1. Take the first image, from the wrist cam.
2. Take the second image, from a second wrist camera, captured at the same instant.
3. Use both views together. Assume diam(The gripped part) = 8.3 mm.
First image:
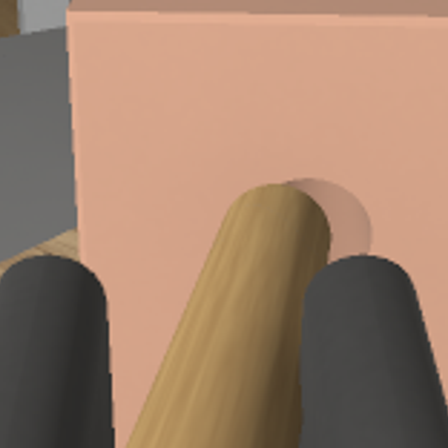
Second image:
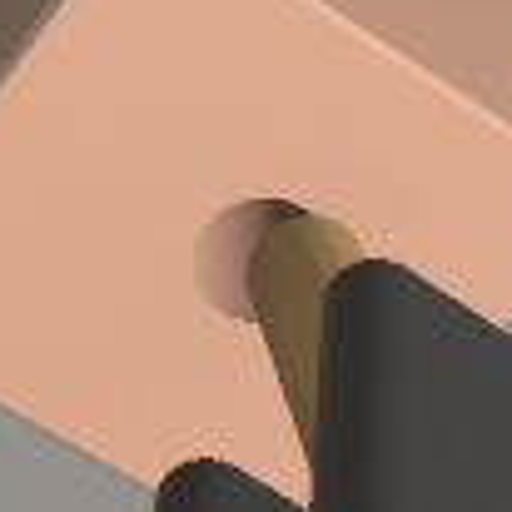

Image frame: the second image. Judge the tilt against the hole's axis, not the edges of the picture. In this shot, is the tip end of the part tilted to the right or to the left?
It's tilted to the left.
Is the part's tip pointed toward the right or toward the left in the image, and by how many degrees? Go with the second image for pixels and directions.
Toward the left, 9°
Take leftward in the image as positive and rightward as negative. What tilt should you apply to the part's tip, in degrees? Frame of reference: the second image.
-9°
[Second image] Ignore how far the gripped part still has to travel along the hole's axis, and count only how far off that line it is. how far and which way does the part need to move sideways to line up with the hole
2.8 mm left
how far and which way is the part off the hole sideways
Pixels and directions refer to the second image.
2.8 mm right
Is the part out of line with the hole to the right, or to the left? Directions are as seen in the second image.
right
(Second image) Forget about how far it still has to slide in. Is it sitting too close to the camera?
Yes
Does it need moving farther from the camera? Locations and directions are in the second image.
Yes.
